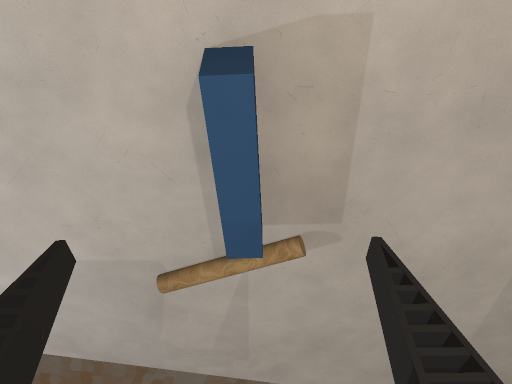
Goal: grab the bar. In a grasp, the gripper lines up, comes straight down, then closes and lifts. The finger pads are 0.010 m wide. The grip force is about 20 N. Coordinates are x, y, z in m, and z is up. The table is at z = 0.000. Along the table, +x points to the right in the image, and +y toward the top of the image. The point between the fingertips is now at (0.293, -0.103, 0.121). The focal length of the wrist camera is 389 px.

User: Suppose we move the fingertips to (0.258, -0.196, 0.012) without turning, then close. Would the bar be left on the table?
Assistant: Yes.

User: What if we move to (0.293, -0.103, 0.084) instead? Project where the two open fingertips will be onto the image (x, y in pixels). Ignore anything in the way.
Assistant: (104, 173) and (347, 171)

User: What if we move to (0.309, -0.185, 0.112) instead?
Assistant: (168, 345) and (365, 343)

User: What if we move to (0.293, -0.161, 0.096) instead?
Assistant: (130, 286) and (331, 284)

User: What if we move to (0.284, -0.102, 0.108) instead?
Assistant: (58, 218) and (335, 215)

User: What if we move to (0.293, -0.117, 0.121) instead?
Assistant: (84, 277) and (360, 274)
